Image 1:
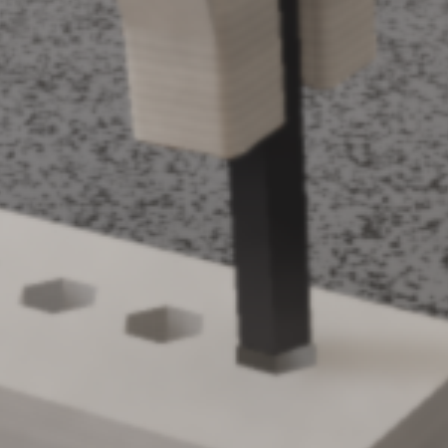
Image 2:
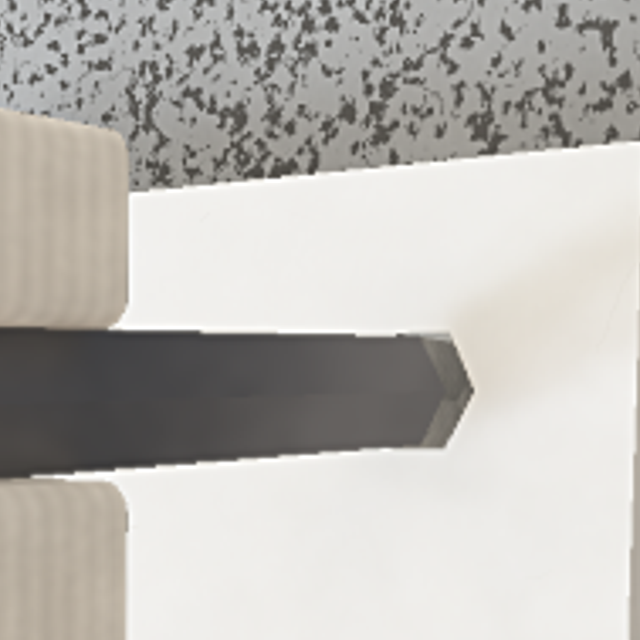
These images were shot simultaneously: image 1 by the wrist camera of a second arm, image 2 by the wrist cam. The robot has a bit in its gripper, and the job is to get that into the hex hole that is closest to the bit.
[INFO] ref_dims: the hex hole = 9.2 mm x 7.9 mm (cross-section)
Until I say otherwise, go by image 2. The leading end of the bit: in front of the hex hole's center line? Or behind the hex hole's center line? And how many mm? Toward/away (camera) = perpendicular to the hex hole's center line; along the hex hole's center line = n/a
0.0 mm
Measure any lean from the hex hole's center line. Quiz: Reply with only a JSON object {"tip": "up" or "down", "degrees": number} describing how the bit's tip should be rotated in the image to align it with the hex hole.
{"tip": "down", "degrees": 5.3}
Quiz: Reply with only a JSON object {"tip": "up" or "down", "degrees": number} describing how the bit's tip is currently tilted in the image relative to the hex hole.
{"tip": "up", "degrees": 5.3}
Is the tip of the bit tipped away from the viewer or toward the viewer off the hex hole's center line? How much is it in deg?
away, 0.6°
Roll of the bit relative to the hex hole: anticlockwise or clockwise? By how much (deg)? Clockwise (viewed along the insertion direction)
0.0°
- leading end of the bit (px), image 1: (275, 337)
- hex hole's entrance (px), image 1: (276, 354)
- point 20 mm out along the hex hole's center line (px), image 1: (276, 165)
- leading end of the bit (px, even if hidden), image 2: (400, 390)
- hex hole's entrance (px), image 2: (419, 390)
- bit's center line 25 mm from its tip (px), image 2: (75, 400)
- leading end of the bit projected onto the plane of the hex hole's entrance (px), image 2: (419, 392)
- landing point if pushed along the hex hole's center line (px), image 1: (275, 355)
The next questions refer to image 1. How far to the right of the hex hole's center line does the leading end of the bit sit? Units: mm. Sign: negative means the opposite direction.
-0.1
